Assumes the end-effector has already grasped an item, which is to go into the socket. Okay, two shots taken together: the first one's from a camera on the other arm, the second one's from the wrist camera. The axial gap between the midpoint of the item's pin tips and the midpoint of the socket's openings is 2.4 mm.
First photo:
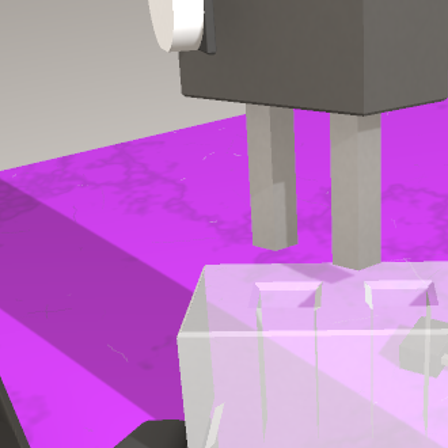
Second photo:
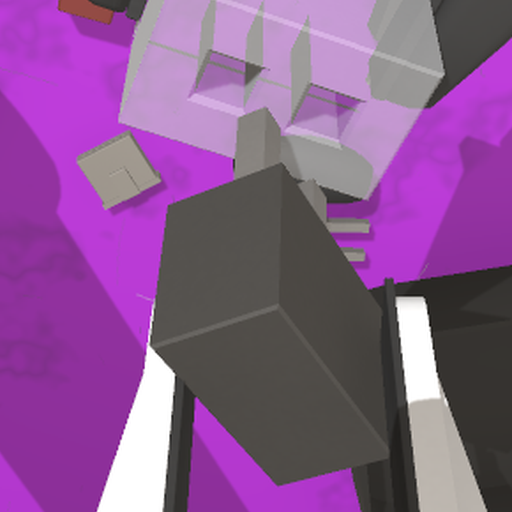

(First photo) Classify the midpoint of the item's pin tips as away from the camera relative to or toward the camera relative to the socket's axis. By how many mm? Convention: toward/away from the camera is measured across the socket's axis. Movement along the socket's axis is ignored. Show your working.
The first photo: tip at (314, 253), socket at (343, 293)
The second photo: tip at (283, 159), socket at (277, 101)
Let g be the gap along the axis, d the offset away from the first photo's camera, and s the offset to the right in the first photo
s ≈ -3.0 mm
In the first photo it looks 4.4 mm out along the axis: 0.93 g + 0.36 d + 0.01 s = 4.4
In the second photo it looks 6.7 mm out along the axis: 0.58 g + 0.76 d - 0.29 s = 6.7
Solving: g = 2.5 mm, d = 5.7 mm
Answer: away, 5.7 mm
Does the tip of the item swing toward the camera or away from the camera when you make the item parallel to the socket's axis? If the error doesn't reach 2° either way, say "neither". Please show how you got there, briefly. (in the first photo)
Tip at (314, 253)
20 mm back along its center line: (309, 60)
If it were straight, that would be at (309, 61)
The difference has a component of 1.5 px away from the camera
At about 1.51 px/mm, that's 1.5 / 1.51 = 1.0 mm
Its back end leans asin(1.0 / 20) = 3° that way, so its tip points toward the camera
Answer: away
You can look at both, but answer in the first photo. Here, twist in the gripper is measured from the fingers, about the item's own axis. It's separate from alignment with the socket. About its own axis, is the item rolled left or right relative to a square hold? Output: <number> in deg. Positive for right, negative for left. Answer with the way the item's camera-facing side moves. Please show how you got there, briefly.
Across its tip, its midline runs from (264, 242) to (369, 266)
Square in the fingers, that would run from (290, 237) to (342, 273)
So it's rolled about 26° right
Answer: 26
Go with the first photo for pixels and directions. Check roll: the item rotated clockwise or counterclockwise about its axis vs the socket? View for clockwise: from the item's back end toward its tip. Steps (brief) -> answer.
Across its tip, its midline runs from (264, 242) to (369, 266)
Matched to the socket, that would run from (243, 254) to (386, 252)
So it's rolled about 41° clockwise
Answer: clockwise
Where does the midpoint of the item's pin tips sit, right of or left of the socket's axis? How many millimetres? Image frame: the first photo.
left, 3.0 mm
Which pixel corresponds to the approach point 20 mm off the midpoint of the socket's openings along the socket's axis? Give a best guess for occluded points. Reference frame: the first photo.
(340, 97)
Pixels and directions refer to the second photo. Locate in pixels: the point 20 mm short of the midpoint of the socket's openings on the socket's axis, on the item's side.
(277, 216)
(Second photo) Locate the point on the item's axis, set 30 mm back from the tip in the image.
(278, 362)
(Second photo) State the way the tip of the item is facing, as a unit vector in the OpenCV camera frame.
[0.05, -0.69, 0.72]
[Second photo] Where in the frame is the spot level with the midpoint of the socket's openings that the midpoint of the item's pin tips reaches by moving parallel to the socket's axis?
(283, 146)
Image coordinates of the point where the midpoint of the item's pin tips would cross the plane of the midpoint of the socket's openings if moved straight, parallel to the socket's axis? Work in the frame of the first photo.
(315, 274)
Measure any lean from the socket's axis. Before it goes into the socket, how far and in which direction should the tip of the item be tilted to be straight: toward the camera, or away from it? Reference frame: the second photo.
3° away from the camera
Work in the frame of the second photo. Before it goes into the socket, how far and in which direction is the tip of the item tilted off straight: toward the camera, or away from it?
3° toward the camera
